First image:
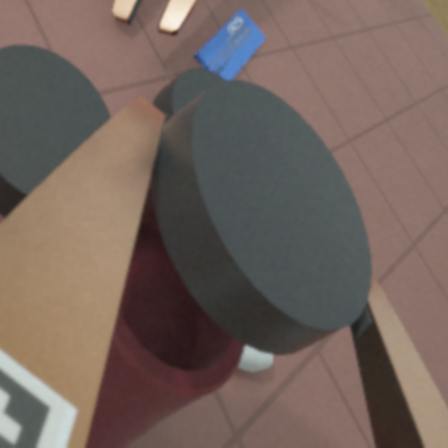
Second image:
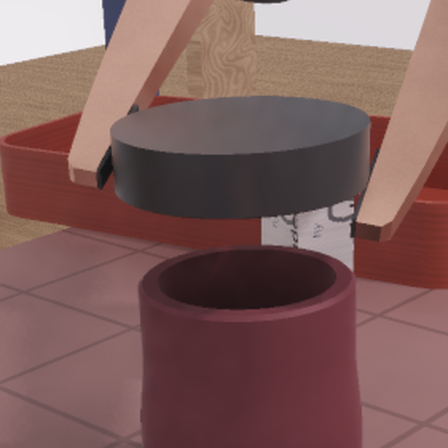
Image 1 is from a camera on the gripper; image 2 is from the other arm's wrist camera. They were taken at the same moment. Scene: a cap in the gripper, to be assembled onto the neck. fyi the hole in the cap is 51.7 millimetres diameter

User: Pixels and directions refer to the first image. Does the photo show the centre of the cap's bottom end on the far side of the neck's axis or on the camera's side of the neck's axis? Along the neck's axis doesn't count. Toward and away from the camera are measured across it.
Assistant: Far side
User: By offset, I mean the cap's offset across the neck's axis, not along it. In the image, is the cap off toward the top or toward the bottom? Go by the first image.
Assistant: Top
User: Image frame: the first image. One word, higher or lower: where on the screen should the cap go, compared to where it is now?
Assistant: lower
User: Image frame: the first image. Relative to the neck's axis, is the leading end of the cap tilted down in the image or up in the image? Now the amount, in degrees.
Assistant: 0°
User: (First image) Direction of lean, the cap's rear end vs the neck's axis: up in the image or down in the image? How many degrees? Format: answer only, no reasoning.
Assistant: 0°
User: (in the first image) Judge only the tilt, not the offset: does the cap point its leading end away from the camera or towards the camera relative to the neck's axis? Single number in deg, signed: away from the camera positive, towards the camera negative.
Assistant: 0
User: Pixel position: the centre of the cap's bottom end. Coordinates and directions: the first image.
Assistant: (244, 219)
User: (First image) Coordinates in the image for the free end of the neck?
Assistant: (175, 272)
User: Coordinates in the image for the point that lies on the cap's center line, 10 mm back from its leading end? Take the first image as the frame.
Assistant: (276, 198)
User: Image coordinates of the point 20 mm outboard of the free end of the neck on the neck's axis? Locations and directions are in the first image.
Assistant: (233, 234)
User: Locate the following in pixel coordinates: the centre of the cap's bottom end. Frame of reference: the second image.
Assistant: (241, 182)
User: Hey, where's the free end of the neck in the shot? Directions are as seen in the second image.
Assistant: (246, 277)
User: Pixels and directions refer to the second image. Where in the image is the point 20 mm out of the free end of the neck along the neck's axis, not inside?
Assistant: (243, 192)
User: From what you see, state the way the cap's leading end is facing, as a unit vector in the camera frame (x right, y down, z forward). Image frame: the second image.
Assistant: [0.04, 0.90, 0.43]
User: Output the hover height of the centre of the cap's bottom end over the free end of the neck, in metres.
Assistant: 0.0229 m
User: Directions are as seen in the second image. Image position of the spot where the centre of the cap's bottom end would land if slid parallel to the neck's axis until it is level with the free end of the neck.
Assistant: (244, 281)
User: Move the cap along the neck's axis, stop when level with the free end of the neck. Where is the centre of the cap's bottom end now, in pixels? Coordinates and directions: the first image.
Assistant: (177, 263)
